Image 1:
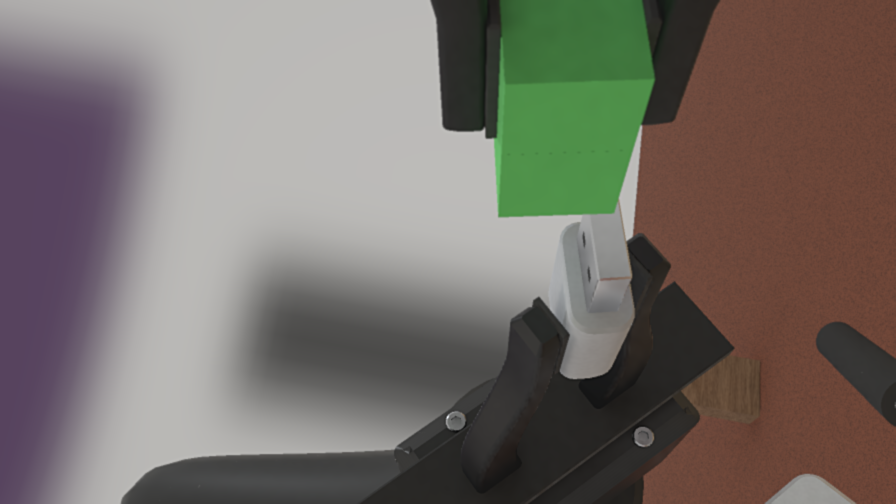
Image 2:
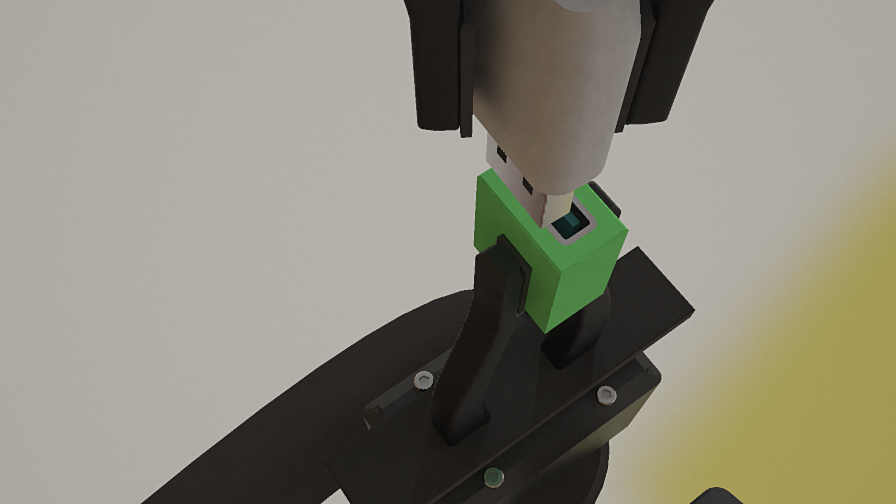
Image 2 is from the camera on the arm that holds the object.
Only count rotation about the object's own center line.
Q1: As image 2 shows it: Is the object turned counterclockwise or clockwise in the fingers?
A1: Counterclockwise
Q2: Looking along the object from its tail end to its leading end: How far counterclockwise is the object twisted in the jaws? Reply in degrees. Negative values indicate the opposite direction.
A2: 31
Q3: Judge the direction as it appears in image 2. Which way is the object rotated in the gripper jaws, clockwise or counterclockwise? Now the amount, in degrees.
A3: Counterclockwise, 31°
